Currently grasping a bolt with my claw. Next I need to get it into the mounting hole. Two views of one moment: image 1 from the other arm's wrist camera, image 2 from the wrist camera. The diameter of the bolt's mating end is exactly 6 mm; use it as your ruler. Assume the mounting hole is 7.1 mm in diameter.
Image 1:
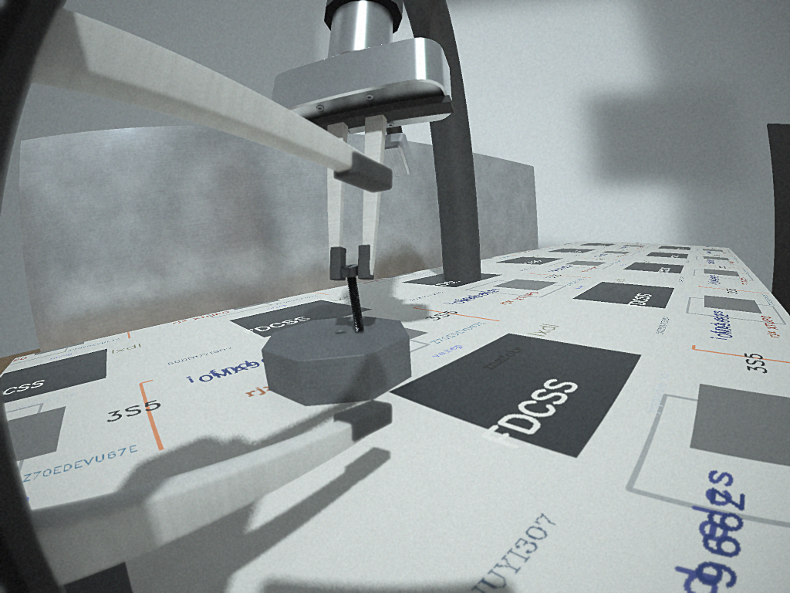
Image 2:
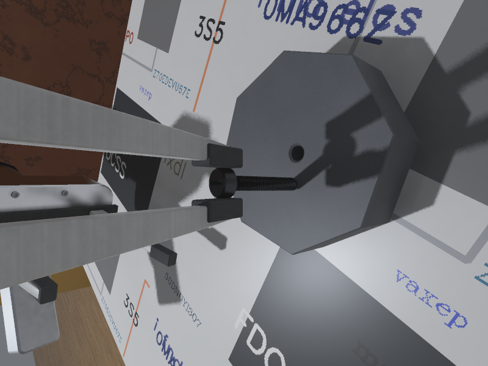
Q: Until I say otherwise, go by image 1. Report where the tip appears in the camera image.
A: (359, 330)
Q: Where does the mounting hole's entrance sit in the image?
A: (340, 331)
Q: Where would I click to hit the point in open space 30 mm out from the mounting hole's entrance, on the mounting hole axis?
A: (335, 285)
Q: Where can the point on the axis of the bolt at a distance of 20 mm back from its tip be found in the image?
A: (354, 299)
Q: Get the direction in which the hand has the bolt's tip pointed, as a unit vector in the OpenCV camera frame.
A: [0.12, 0.95, 0.28]
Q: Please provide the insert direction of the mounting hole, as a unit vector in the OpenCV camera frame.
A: [0.07, 0.98, 0.19]
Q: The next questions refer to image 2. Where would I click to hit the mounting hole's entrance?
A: (296, 153)
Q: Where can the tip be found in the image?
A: (293, 184)
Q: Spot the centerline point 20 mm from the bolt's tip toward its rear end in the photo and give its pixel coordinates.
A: (259, 183)
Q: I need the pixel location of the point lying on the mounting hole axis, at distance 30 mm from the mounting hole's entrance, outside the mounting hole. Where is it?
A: (248, 147)
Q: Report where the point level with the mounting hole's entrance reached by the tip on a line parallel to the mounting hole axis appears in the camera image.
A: (295, 184)
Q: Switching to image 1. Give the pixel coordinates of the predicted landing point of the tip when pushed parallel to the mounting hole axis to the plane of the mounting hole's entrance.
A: (359, 332)
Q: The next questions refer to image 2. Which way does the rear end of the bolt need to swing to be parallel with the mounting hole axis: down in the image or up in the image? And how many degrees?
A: 0 degrees
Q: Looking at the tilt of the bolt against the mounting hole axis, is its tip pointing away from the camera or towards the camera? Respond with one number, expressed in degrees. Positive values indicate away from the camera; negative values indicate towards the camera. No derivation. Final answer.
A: -6
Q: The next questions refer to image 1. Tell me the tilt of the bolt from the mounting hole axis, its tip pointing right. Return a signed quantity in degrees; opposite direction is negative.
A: +3
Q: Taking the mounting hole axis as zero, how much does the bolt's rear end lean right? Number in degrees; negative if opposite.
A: -3
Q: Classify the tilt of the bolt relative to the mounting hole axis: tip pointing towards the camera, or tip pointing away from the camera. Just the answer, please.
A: Away
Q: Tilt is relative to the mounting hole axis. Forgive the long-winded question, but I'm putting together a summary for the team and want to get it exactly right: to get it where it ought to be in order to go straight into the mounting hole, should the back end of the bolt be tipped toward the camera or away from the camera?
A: Away
